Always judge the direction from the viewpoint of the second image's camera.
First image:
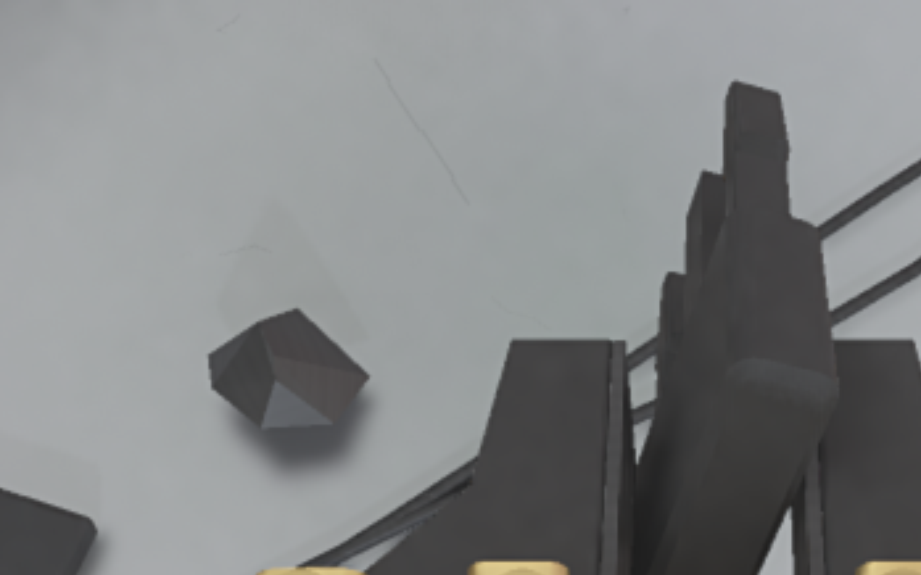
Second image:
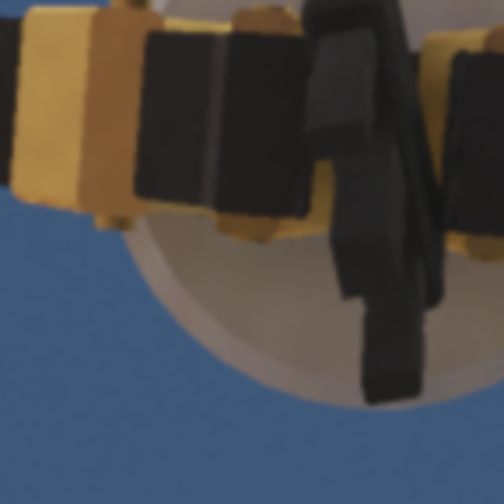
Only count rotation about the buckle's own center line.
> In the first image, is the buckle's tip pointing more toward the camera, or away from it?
away
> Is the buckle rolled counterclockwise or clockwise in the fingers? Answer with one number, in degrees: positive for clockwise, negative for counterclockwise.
-17
